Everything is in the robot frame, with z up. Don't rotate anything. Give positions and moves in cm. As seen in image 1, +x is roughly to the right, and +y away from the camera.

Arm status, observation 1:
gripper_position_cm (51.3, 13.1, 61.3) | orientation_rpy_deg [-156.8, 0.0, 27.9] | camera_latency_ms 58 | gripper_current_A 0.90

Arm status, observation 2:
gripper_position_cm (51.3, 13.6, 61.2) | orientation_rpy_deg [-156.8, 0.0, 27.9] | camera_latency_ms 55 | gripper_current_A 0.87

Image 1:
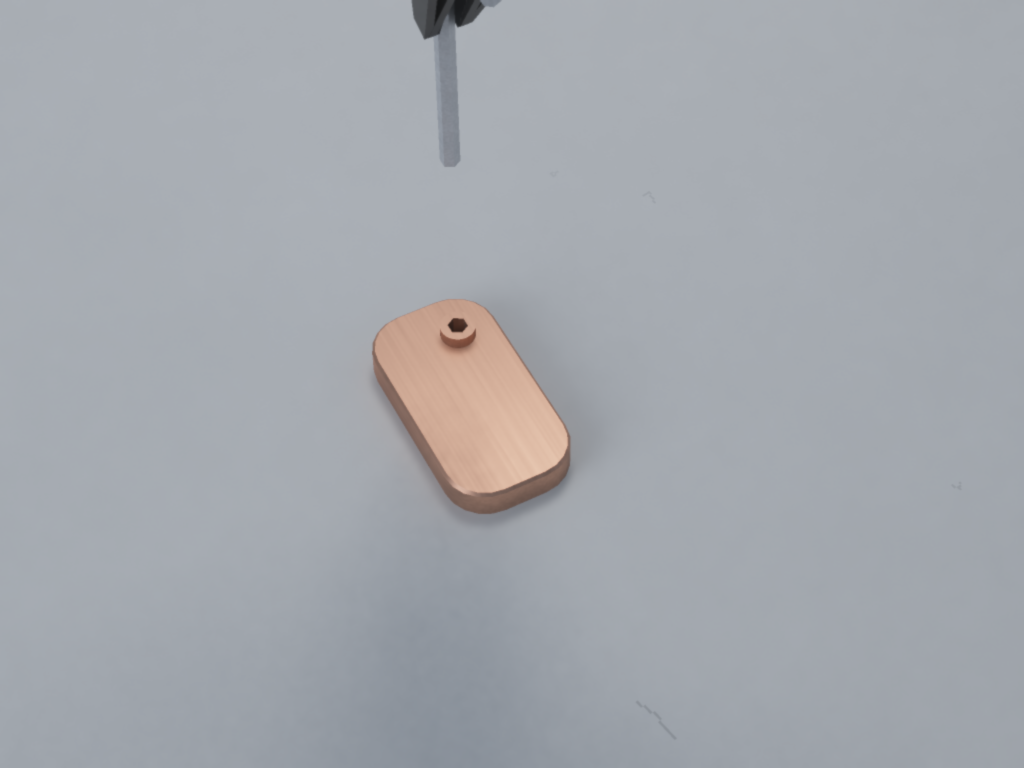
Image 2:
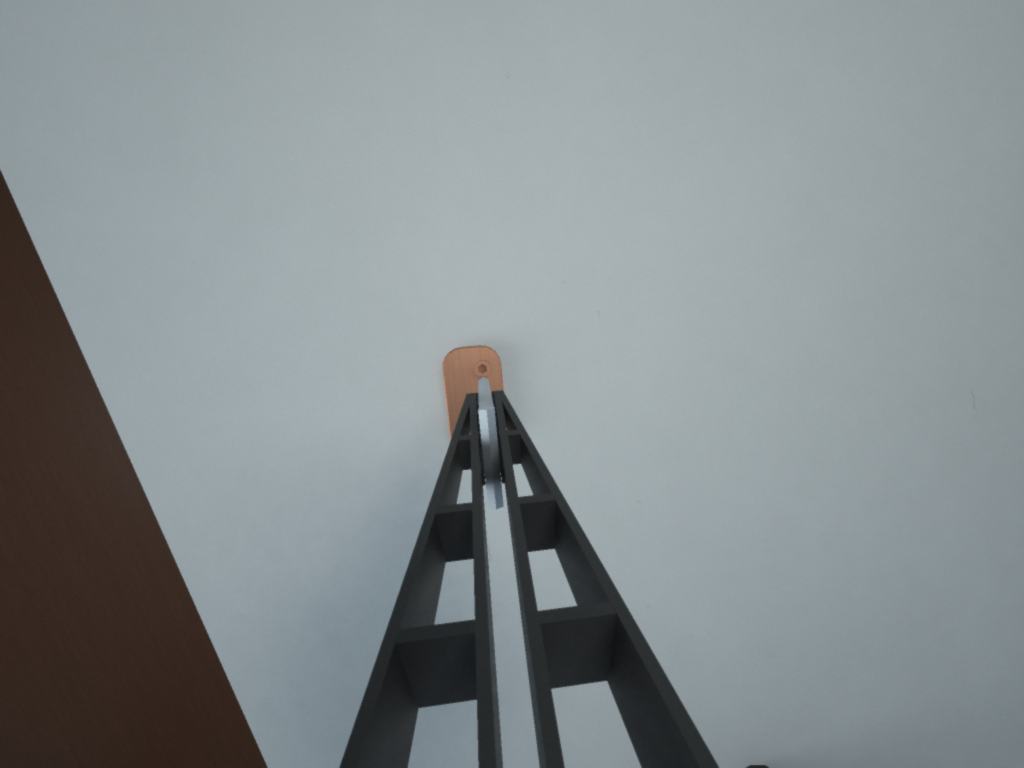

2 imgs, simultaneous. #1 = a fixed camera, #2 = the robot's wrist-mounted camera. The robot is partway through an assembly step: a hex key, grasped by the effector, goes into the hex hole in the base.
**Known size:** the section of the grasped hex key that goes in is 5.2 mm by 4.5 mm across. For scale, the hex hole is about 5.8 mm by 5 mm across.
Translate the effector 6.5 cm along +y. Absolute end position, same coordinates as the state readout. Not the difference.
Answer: (51.3, 20.1, 61.2)

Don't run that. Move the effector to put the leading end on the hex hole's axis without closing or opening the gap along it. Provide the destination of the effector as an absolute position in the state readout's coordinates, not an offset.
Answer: (51.3, 13.6, 61.2)

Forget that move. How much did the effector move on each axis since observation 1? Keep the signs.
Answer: (0.0, 0.5, -0.1)
